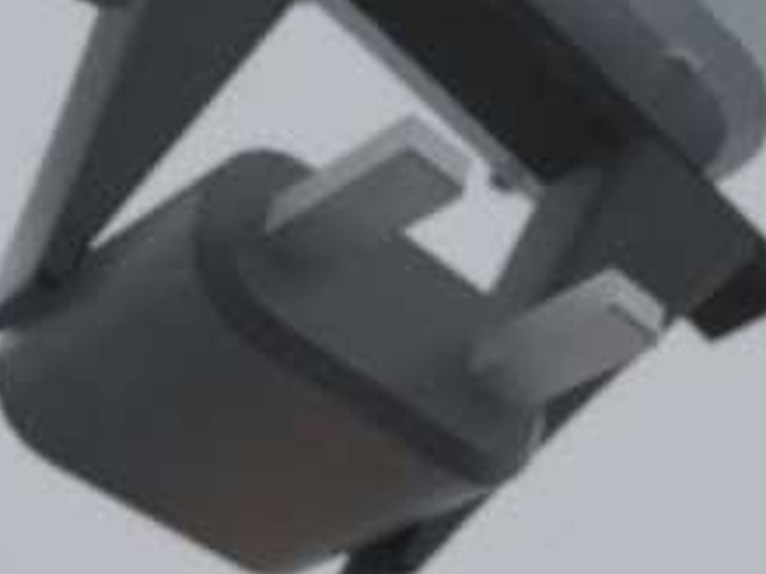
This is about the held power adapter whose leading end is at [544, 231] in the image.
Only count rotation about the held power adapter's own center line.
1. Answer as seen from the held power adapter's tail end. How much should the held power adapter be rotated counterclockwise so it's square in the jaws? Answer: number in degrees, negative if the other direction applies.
+12

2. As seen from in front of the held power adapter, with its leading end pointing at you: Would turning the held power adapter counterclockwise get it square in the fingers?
No

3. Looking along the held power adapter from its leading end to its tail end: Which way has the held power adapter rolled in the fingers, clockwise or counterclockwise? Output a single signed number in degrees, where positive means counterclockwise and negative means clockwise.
+12

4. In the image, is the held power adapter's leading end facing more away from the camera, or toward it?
Toward

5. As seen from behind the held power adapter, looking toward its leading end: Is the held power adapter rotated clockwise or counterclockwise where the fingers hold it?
Clockwise
